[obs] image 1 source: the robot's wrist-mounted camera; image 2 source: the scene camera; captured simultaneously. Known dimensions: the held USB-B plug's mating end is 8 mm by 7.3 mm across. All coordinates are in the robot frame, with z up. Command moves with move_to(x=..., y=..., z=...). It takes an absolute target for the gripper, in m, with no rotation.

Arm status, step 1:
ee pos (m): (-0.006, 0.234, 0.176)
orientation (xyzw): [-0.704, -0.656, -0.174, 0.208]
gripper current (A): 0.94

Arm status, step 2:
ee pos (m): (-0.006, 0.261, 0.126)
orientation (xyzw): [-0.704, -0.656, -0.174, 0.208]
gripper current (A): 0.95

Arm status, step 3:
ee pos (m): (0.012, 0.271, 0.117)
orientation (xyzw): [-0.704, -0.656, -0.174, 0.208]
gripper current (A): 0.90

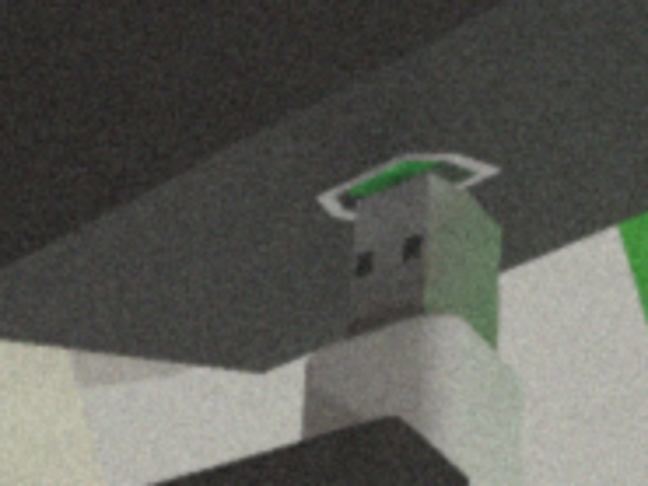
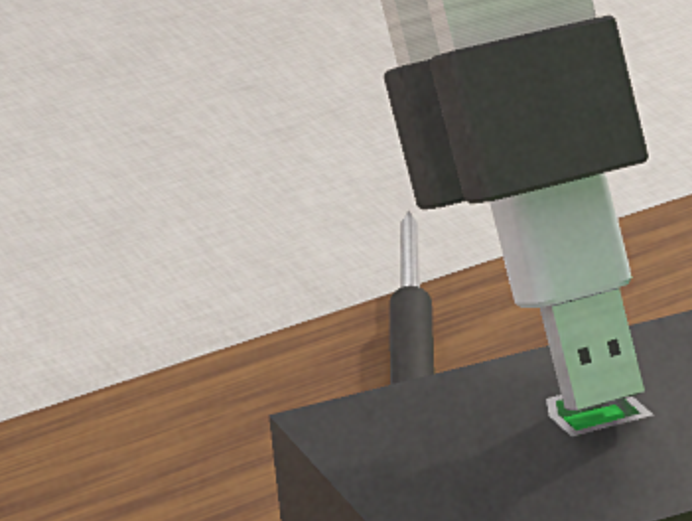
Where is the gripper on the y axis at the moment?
0.271
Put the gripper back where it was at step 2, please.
move_to(x=-0.006, y=0.261, z=0.126)
